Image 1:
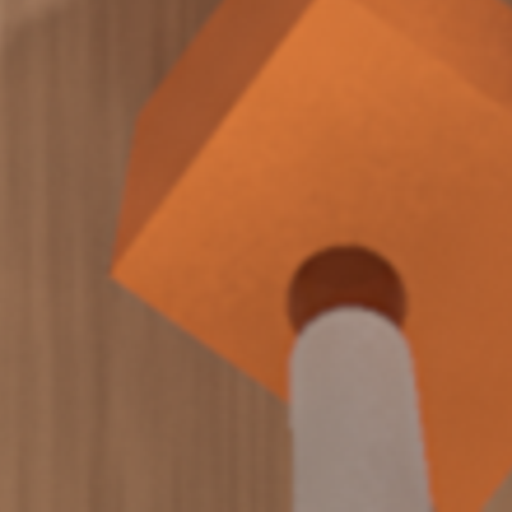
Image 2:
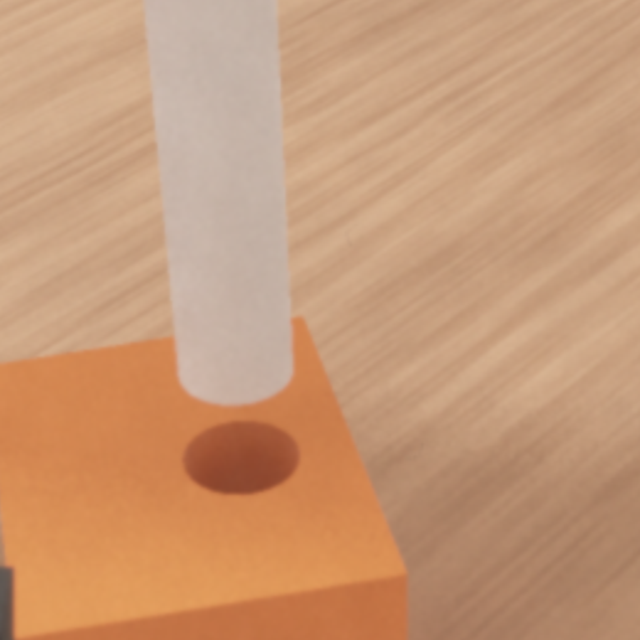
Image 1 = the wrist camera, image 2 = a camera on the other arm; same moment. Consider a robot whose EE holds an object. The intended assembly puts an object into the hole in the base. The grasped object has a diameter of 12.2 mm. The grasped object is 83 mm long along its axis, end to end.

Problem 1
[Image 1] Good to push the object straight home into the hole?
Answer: Yes. It's lined up and straight, so slide it straight in.
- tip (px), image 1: [351, 368]
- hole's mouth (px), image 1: [346, 303]
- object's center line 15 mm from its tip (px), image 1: [358, 461]
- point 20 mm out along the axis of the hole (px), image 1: [354, 415]
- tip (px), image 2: [235, 370]
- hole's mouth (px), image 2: [241, 456]
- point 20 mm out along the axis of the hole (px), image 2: [230, 308]
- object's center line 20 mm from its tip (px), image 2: [224, 209]
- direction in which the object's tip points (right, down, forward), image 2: [0.10, 0.81, 0.58]
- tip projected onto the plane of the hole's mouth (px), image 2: [241, 456]
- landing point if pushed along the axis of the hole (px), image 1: [346, 304]
